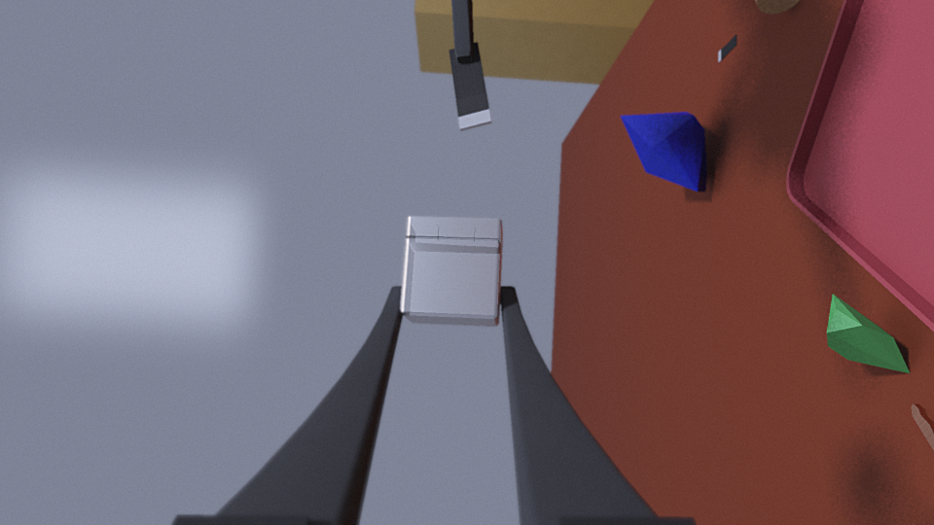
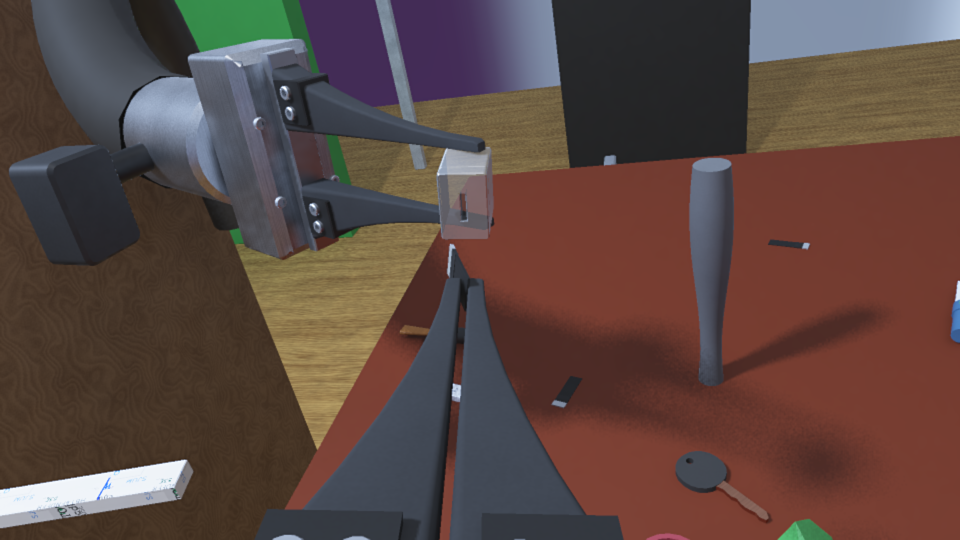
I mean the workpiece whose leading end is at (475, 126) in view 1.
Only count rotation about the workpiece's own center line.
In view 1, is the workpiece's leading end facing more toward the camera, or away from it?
toward

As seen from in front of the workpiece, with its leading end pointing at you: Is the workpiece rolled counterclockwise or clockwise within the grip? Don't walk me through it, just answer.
counterclockwise

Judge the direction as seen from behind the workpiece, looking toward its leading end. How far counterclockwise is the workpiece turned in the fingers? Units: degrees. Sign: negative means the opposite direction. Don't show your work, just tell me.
-5.1

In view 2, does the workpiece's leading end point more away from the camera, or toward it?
away
